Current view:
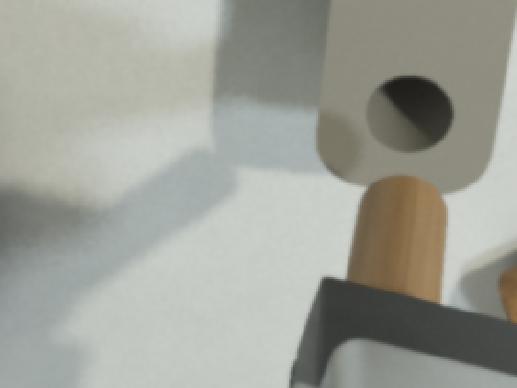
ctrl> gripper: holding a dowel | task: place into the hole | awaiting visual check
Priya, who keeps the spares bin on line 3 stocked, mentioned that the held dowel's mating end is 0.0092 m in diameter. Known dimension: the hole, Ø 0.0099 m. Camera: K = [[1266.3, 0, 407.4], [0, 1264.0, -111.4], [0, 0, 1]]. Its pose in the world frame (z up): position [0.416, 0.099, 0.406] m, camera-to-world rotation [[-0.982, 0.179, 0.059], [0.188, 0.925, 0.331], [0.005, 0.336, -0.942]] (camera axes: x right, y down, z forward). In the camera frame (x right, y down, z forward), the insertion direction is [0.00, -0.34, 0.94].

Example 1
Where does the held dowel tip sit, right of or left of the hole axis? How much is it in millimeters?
Left, 1 mm
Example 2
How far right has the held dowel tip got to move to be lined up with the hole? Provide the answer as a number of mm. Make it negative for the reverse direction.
1
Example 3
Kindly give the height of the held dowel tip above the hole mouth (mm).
15 mm
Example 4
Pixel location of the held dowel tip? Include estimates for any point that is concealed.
(403, 212)
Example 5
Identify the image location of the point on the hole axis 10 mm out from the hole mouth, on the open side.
(410, 162)
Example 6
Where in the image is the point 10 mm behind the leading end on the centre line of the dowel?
(394, 279)
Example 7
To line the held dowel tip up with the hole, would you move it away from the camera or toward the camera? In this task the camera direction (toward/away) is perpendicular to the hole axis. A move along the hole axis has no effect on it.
Toward
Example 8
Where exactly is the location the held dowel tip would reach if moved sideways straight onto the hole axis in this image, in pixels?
(410, 191)
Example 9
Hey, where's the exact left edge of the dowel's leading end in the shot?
(358, 210)
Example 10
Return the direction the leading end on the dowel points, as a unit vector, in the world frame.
[-0.09, -0.04, -0.99]
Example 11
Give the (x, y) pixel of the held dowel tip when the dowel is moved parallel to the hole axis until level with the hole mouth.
(402, 134)
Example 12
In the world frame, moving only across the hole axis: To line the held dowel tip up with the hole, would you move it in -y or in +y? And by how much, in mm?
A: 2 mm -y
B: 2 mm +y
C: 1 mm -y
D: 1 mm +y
A
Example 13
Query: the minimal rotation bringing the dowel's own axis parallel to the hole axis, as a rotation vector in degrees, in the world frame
[2, -5, 0]
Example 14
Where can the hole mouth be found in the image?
(409, 114)
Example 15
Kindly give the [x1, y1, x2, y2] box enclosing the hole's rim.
[365, 75, 453, 152]
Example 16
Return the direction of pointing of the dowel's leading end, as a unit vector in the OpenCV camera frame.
[0.08, -0.39, 0.92]
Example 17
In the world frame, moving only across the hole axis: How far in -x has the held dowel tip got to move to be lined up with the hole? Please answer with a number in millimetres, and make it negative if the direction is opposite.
1
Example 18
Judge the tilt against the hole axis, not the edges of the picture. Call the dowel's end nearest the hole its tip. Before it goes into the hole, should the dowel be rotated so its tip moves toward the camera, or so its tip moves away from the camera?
It should be rotated so its tip moves away from the camera.
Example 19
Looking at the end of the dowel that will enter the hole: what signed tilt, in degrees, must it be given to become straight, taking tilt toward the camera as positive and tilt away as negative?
-3°
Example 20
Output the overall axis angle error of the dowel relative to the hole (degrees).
6°
